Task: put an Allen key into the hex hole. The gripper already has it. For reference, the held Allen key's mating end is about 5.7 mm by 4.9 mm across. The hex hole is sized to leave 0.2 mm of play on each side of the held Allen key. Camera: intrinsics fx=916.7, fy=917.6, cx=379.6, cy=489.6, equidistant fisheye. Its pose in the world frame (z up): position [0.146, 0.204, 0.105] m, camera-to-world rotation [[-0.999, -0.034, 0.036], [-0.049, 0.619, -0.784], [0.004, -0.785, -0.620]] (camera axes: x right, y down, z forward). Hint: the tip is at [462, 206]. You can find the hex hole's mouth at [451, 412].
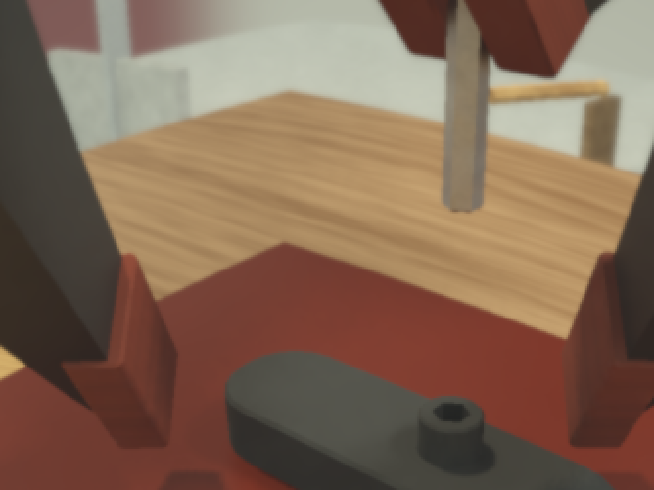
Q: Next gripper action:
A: It's lined up and straight, so slide it straight in.

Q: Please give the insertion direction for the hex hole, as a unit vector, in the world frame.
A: [0.00, 0.00, -1.00]

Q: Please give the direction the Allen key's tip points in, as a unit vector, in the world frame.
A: [0.00, 0.00, -1.00]

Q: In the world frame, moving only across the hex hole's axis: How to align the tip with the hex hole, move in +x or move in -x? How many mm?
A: 0.0 mm

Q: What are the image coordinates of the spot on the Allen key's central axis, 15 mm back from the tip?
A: [466, 101]

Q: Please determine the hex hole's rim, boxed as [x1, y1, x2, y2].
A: [432, 402, 469, 422]

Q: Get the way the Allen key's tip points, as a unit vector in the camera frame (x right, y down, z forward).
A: [0.00, 0.78, 0.62]

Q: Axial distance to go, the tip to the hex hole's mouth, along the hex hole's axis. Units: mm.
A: 34.0 mm

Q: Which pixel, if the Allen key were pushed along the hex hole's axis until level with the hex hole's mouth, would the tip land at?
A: [451, 412]

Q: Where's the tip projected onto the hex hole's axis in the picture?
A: [462, 206]
